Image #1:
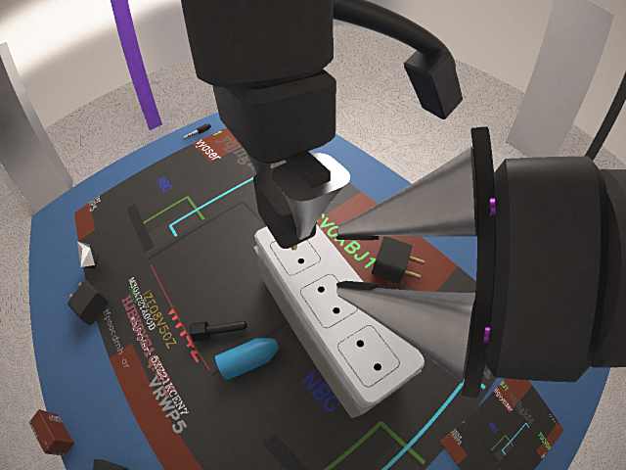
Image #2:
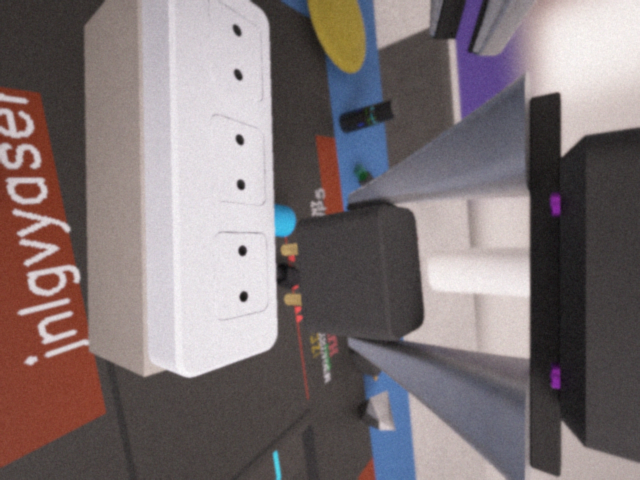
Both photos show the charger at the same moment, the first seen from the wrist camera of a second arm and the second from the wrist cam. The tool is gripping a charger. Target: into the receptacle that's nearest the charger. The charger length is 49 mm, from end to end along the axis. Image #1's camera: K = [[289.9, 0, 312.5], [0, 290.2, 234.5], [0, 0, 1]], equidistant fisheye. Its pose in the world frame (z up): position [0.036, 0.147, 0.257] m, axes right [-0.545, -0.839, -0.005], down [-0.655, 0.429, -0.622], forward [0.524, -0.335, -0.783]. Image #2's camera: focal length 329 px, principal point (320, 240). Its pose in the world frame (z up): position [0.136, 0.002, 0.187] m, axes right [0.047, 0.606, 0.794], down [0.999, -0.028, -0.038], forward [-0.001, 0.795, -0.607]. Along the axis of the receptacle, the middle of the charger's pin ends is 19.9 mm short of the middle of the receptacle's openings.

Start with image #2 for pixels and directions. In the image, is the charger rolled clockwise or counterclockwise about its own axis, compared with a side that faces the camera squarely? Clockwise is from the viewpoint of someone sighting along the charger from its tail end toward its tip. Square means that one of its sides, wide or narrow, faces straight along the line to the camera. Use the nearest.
Counterclockwise
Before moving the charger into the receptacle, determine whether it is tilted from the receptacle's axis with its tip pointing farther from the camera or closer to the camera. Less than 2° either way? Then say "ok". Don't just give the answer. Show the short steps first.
If it were straight, the charger would be seen about 47° from end-on
It's seen about 46° from end-on
Its tail end leans 47 - 46 = 1° closer to the camera, so its tip points farther from the camera
So: ok
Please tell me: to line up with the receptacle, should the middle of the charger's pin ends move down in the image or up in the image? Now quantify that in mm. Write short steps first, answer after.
Tip at (285, 274), receptacle at (243, 273)
Gap along the axis ≈ 19.9 mm
Pushed straight in, it lands at (251, 273)
Its miss has a component of 0.6 px up in the image
Scale that way ≈ 2.39 px/mm
Offset = 0.6 / 2.39 = 0.3 mm
So: 0.3 mm down
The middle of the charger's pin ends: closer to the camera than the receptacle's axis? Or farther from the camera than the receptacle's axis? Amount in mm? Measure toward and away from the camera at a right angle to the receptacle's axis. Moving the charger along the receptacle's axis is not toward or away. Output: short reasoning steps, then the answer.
Image #2: tip at (285, 274), receptacle at (243, 273)
Image #1: tip at (287, 238), receptacle at (294, 252)
Let g be the gap along the axis, d the offset away from image #2's camera, and s the offset downward in image #2
s ≈ -0.3 mm
In image #2 it looks 16.2 mm out along the axis: 0.64 g + 0.77 d = 16.2
In image #1 it looks 10.1 mm out along the axis: 0.58 g - 0.26 d + 0.77 s = 10.1
Solving: g = 19.8 mm, d = 4.5 mm
So: 4.5 mm farther
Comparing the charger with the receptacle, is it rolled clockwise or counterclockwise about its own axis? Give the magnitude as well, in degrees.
0°
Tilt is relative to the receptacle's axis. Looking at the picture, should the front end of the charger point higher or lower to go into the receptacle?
higher
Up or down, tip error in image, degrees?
Down 3°
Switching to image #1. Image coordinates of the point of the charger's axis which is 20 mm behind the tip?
(286, 220)
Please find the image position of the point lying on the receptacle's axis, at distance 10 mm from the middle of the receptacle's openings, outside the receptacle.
(294, 244)
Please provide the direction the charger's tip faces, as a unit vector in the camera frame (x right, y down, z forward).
[-0.04, 0.59, 0.81]
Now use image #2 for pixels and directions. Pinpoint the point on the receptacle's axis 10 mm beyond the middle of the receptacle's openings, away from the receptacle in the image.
(259, 274)
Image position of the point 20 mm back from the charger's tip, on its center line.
(326, 272)
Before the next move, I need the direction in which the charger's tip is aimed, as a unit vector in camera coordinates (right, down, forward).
[-0.78, 0.10, 0.61]
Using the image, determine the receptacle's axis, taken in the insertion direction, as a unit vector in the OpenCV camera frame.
[-0.79, 0.04, 0.61]
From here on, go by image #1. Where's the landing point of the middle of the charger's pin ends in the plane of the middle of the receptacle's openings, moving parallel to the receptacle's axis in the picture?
(289, 254)
